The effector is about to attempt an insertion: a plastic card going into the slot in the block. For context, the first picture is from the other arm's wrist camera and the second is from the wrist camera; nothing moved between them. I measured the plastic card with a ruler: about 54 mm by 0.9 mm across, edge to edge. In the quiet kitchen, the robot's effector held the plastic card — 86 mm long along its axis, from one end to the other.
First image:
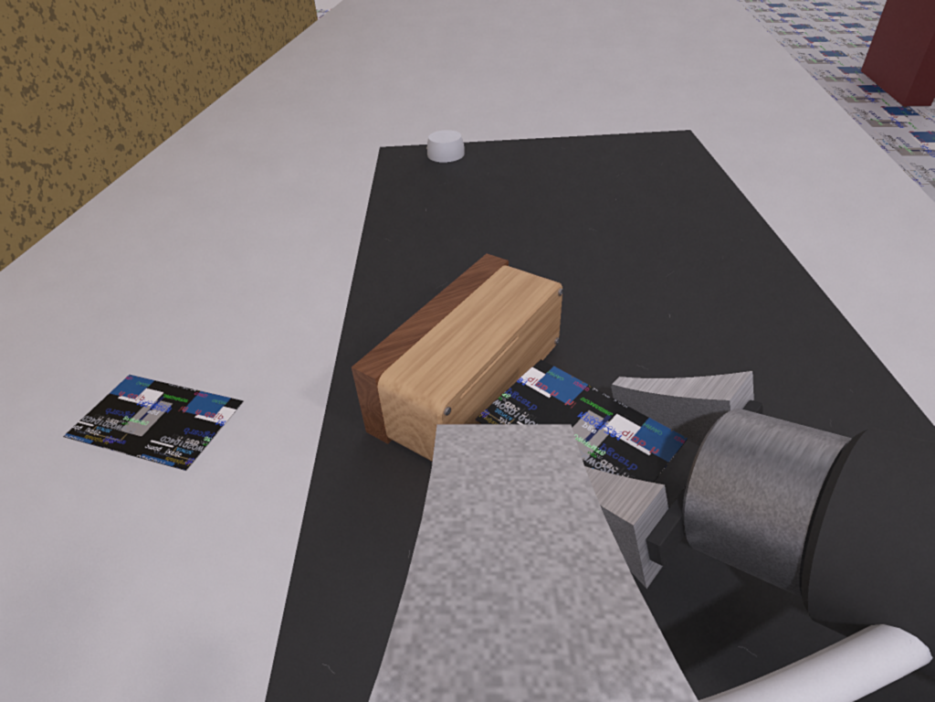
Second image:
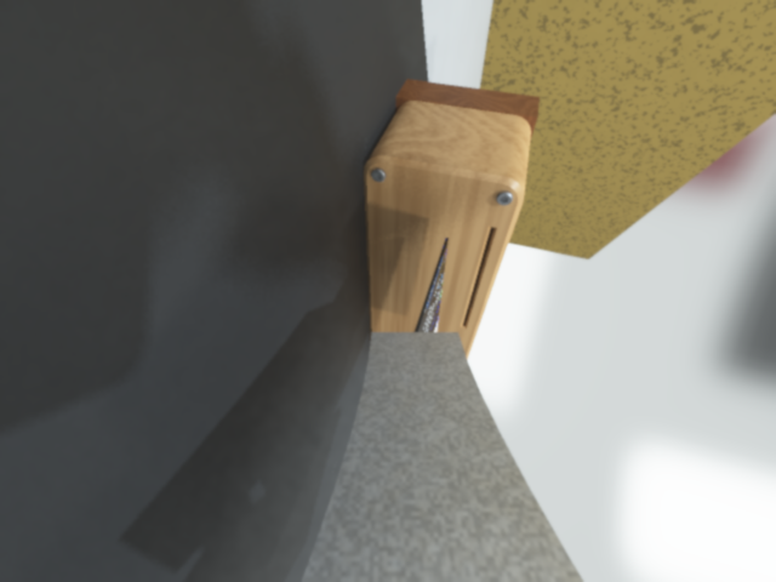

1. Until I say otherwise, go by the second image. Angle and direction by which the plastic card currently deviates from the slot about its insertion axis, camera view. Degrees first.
3.1° counterclockwise
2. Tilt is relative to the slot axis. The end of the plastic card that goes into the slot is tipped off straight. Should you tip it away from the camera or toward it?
toward
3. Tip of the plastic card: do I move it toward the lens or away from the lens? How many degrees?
Toward the lens, 7.8°
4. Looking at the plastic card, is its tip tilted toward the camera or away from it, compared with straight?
away
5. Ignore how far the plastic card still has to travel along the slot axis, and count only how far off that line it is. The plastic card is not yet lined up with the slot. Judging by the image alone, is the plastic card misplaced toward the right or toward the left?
Toward the left
